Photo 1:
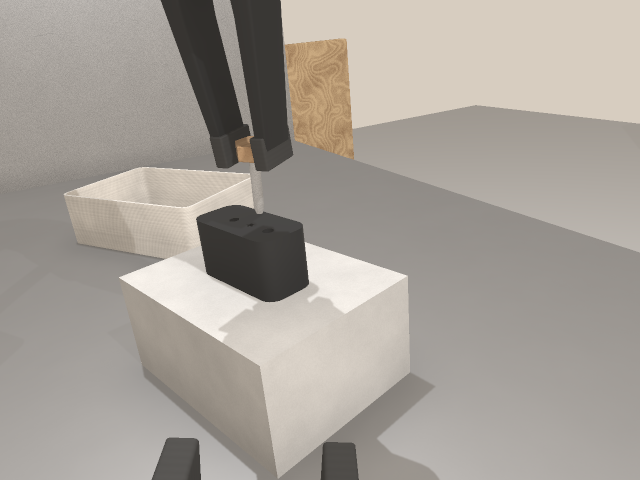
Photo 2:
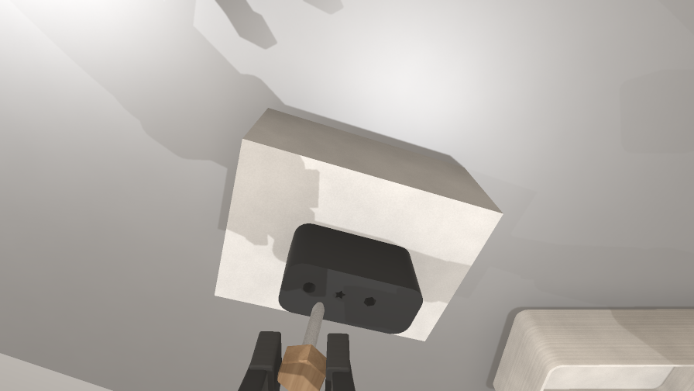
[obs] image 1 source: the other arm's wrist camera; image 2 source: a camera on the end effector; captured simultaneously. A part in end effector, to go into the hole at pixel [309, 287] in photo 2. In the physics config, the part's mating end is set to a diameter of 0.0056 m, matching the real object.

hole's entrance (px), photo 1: (267, 230)
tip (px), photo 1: (259, 212)
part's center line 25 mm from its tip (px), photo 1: (255, 170)
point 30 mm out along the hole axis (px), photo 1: (260, 177)
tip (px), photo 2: (319, 305)
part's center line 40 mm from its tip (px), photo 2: (300, 377)
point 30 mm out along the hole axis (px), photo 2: (303, 338)
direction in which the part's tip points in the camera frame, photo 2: [0.11, -0.37, 0.92]
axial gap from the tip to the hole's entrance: 9.2 mm
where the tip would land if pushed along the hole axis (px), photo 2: (320, 291)
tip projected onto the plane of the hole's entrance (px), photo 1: (261, 228)
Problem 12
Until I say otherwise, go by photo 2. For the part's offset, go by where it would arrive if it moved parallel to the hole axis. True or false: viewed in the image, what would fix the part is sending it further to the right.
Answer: False
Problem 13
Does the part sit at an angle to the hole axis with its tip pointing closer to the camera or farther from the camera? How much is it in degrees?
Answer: farther, 5.3°
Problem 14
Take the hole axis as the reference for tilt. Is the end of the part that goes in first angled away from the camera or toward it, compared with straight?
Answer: away
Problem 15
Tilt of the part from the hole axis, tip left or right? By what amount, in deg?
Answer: right, 7.3°
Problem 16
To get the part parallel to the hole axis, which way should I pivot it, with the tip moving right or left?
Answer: left
